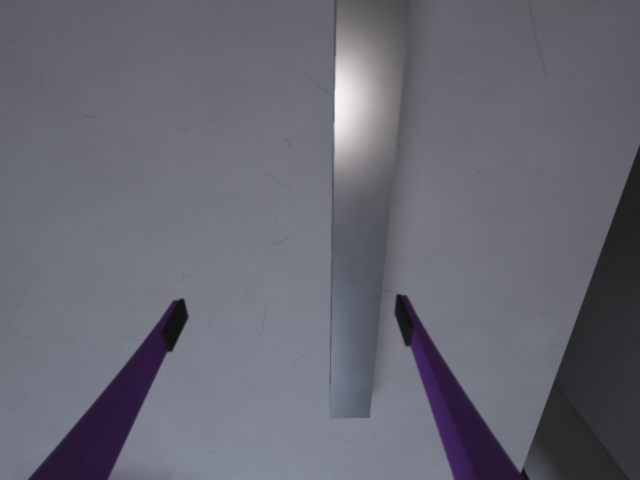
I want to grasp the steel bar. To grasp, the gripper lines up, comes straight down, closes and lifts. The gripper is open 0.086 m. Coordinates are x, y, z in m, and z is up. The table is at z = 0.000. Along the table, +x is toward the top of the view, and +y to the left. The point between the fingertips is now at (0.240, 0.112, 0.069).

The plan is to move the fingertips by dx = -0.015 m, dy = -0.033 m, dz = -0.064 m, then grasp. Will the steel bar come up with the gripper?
Yes
